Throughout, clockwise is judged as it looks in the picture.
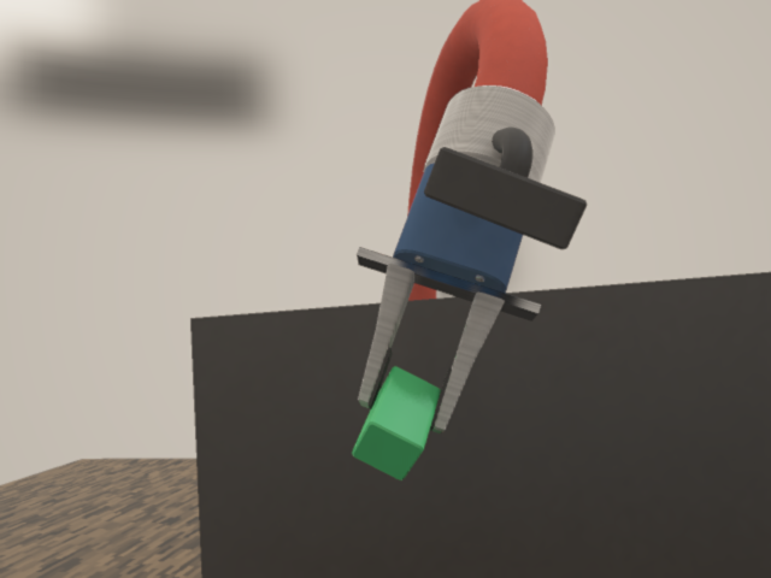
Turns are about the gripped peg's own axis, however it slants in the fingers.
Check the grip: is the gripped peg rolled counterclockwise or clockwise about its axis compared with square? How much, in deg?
clockwise, 10.4°
